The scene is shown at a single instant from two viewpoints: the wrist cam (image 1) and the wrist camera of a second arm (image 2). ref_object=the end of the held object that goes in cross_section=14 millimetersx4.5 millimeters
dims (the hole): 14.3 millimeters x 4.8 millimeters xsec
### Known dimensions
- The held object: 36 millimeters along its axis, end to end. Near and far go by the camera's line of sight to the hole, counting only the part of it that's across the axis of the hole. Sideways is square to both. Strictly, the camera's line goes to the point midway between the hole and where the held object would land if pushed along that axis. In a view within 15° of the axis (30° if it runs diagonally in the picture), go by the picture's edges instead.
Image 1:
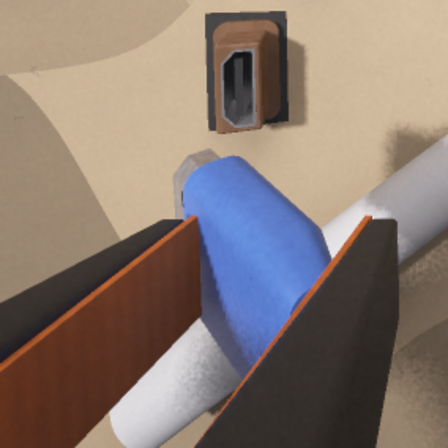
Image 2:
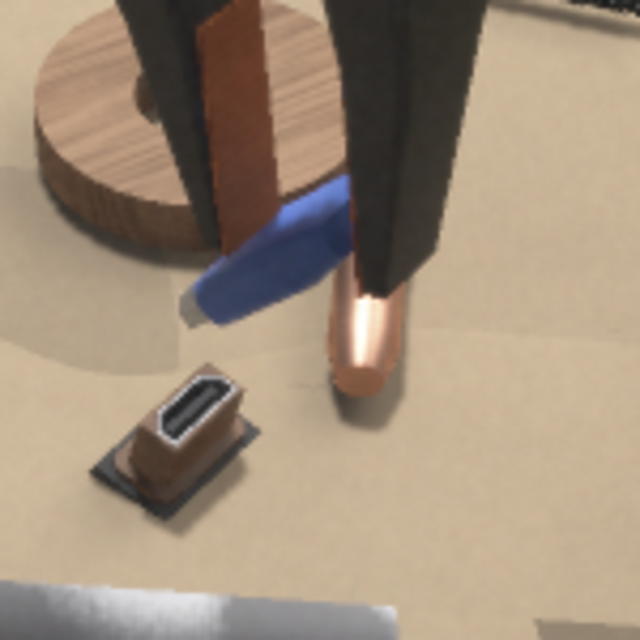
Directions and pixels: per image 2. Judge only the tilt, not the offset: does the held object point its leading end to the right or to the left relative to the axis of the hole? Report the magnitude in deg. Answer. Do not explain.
left, 24.6°
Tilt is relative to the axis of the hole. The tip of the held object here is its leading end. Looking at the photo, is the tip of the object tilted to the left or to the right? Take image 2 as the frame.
To the left.
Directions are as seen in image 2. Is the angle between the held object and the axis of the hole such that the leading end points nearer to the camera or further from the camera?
further
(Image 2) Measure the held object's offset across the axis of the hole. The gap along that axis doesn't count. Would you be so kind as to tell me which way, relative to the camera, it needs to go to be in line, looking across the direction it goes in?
Away from the camera
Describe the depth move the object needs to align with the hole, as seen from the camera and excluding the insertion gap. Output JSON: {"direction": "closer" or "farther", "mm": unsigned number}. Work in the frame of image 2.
{"direction": "farther", "mm": 4.0}
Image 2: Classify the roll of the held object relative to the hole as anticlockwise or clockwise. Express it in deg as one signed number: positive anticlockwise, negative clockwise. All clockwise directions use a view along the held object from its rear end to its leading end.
1.3
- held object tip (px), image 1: (193, 201)
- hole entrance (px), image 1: (238, 88)
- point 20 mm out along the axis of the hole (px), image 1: (215, 132)
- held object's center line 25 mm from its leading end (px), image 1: (271, 293)
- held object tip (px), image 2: (212, 287)
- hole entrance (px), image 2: (192, 405)
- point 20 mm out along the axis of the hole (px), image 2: (218, 324)
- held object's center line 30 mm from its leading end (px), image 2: (335, 227)
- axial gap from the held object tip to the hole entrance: 32.0 mm
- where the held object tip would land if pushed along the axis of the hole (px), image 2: (171, 421)
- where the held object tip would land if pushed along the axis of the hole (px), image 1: (236, 112)
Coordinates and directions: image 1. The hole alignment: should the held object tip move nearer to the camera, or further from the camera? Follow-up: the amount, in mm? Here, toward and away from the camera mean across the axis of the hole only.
nearer, 4.4 mm
